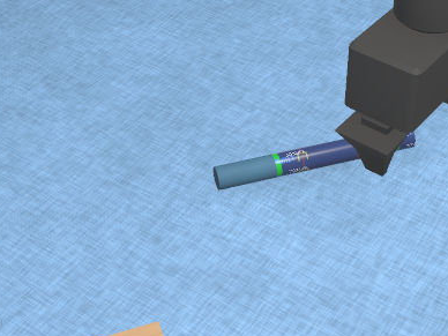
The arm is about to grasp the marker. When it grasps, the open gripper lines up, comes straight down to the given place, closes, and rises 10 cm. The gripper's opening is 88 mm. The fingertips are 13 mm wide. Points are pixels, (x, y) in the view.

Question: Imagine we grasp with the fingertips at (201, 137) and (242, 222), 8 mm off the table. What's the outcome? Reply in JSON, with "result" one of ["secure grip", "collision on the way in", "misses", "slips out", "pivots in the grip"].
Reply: {"result": "secure grip"}
